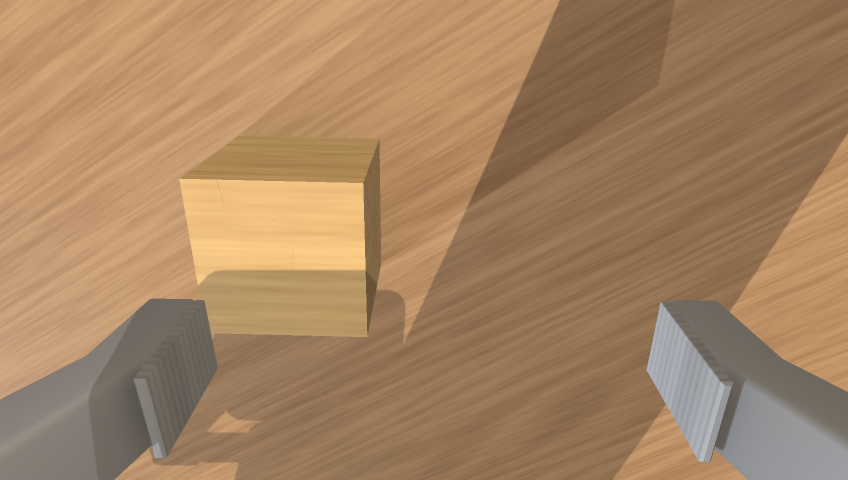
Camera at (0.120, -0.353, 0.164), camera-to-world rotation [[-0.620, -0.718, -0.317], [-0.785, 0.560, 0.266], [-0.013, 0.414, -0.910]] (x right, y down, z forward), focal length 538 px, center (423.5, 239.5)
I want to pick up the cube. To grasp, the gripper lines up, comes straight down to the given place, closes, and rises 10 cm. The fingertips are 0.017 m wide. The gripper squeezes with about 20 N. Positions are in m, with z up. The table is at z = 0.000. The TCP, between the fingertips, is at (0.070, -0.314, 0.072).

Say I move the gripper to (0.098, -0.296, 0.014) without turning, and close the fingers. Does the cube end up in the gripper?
Yes.

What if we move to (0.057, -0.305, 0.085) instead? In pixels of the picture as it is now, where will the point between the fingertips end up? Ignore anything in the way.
(436, 442)

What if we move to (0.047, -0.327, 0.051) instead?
(530, 320)
